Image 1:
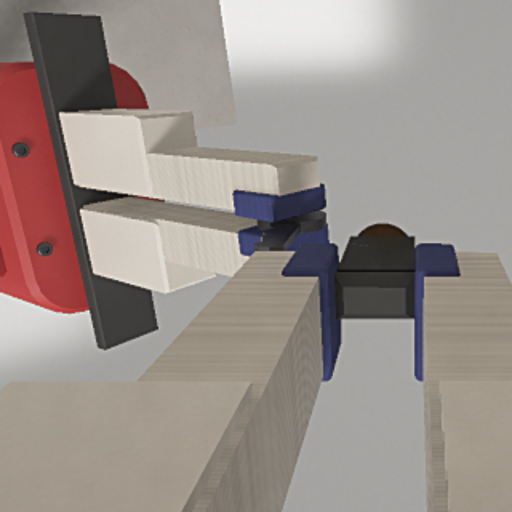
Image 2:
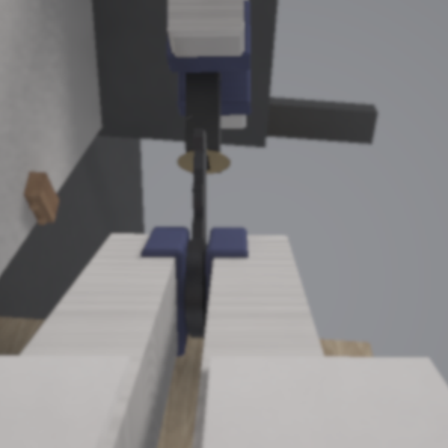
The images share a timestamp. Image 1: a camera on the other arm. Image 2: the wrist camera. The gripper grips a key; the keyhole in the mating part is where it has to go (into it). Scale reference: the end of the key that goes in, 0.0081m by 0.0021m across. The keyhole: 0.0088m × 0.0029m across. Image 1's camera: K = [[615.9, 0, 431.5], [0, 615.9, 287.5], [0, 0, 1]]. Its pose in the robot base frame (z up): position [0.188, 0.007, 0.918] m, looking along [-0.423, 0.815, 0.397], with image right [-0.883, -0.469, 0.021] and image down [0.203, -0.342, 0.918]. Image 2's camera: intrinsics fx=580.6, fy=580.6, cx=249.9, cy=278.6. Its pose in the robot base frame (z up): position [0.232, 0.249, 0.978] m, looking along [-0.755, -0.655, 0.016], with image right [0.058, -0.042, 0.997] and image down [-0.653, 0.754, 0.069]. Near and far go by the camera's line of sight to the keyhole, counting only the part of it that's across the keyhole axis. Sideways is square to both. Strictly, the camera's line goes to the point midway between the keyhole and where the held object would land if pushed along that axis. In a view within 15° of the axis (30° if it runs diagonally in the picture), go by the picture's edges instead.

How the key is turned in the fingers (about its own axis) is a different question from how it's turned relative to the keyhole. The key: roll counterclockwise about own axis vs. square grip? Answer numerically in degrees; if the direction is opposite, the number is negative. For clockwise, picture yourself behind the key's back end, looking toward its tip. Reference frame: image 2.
+3

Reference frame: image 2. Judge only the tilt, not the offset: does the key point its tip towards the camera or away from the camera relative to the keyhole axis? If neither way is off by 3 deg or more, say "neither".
neither

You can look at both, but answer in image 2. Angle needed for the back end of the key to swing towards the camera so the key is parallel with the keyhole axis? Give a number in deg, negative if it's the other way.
0

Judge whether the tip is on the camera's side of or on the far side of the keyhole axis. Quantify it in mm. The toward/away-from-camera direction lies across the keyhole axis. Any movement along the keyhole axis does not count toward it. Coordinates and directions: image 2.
Camera's side, 28 mm

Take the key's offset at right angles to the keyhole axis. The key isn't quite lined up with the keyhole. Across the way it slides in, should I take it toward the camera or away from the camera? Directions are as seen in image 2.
away
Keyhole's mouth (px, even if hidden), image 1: (383, 253)
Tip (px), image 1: (264, 251)
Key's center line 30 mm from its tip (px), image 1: (289, 223)
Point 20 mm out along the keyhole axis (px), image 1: (386, 232)
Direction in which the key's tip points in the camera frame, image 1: [0.02, 0.32, -0.95]
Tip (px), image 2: (199, 131)
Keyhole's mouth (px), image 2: (203, 162)
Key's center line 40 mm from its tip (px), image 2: (199, 318)
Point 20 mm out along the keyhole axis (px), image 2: (203, 235)
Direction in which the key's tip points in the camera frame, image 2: [-0.02, -0.97, 0.25]
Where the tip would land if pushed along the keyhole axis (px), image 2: (200, 104)
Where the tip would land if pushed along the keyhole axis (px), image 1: (257, 259)

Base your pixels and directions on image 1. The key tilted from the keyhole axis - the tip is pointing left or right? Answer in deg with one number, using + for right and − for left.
0
